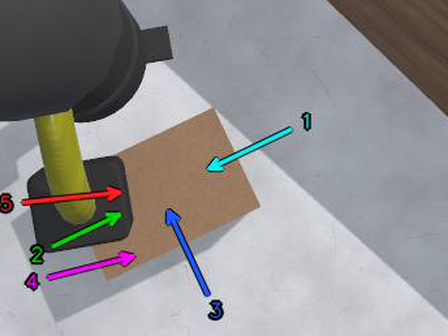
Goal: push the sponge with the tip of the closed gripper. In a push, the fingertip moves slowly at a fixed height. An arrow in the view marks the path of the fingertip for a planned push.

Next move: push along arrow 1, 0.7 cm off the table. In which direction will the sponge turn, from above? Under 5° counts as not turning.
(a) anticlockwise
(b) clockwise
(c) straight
c

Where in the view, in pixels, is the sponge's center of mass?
(162, 192)
